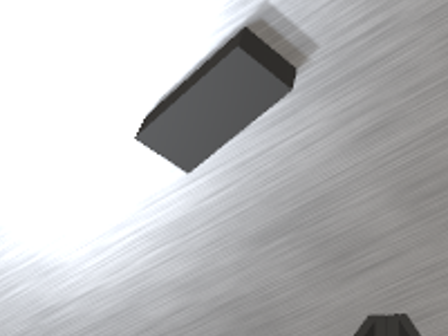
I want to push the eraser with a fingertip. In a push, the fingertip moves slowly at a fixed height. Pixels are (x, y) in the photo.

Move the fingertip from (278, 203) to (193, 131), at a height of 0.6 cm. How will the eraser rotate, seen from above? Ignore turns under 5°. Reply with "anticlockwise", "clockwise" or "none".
clockwise
